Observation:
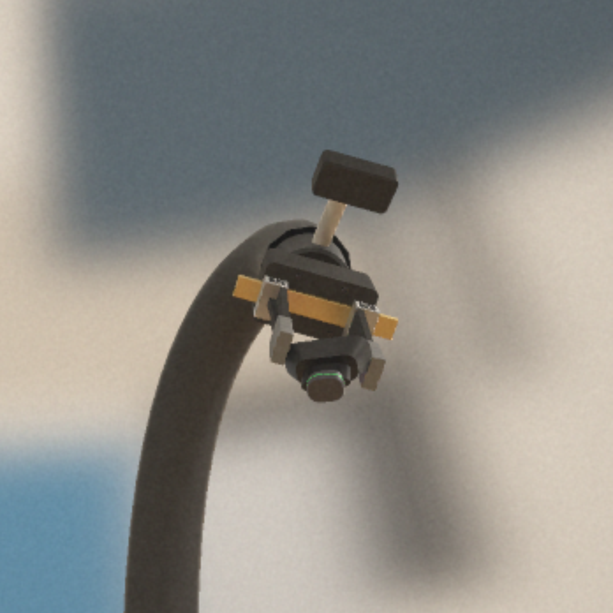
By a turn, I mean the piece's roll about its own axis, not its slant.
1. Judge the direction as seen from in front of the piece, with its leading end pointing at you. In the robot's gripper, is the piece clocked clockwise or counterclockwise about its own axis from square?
Counterclockwise
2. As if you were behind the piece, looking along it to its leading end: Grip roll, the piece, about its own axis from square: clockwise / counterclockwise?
Clockwise
